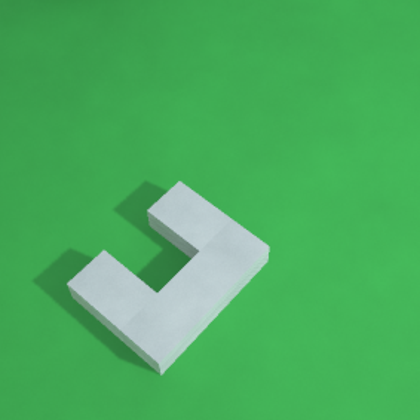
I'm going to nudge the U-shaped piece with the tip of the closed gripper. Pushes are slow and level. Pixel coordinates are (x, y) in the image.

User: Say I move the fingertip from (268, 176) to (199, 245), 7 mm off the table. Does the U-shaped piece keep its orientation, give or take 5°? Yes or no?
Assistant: Yes
